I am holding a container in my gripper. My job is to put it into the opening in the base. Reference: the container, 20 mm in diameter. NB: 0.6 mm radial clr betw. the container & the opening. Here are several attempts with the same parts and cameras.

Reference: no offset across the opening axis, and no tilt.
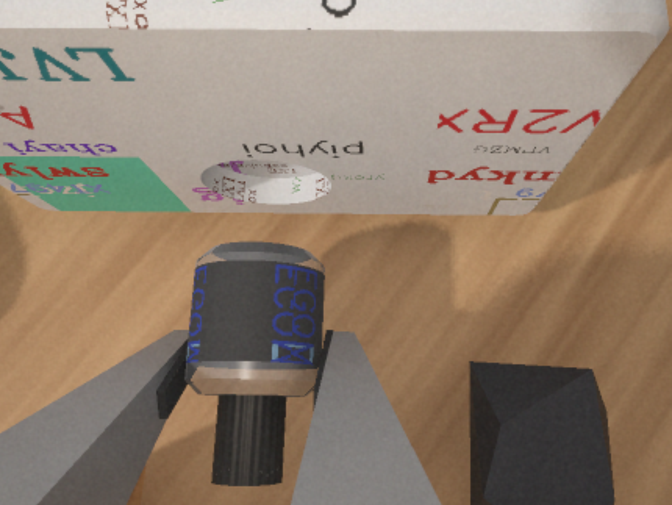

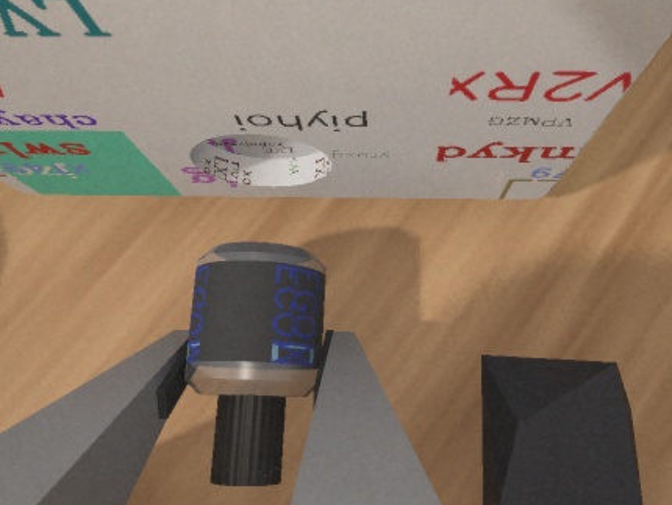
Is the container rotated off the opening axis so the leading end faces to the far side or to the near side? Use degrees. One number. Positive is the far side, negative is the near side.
0

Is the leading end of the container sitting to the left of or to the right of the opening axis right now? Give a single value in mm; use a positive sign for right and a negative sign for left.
1.2

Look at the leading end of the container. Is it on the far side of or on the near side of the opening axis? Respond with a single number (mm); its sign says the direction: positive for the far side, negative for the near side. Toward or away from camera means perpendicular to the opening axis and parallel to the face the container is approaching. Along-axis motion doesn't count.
8.3

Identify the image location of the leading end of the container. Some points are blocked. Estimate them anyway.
(263, 254)

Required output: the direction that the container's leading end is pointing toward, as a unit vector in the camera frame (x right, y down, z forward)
[0.03, -0.96, 0.28]

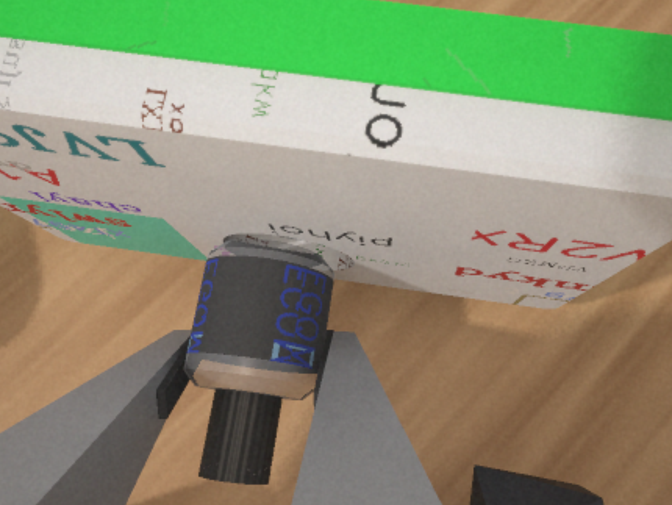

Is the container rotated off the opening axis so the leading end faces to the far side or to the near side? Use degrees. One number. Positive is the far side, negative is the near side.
2

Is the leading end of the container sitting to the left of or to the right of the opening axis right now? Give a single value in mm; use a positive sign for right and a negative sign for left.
-2.4

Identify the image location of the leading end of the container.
(274, 253)

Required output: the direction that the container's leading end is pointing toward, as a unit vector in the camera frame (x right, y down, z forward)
[0.12, -0.94, 0.31]
